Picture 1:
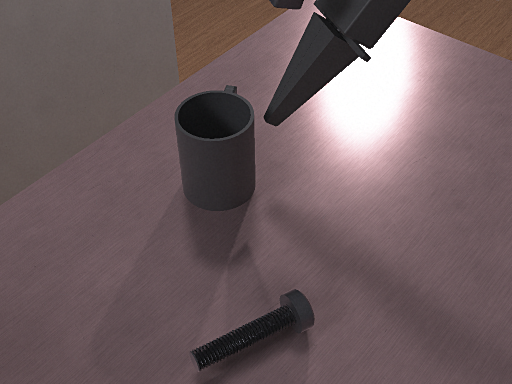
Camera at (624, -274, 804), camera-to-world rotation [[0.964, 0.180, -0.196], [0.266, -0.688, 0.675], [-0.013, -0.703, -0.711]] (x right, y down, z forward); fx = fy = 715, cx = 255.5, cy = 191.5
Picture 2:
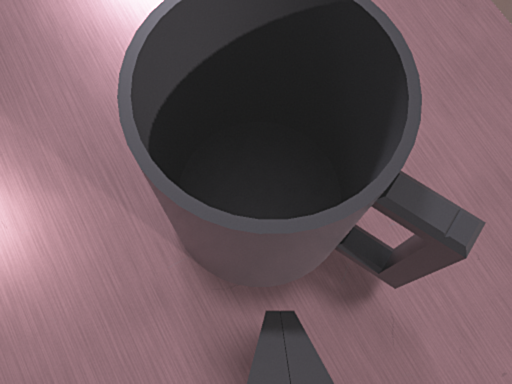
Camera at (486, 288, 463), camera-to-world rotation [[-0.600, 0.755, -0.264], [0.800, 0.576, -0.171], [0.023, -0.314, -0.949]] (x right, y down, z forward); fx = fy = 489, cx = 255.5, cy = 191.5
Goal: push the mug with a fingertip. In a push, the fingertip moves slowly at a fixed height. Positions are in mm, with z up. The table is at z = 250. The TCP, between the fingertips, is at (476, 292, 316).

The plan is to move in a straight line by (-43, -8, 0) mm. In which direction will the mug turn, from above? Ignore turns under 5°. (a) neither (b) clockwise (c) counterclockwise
c
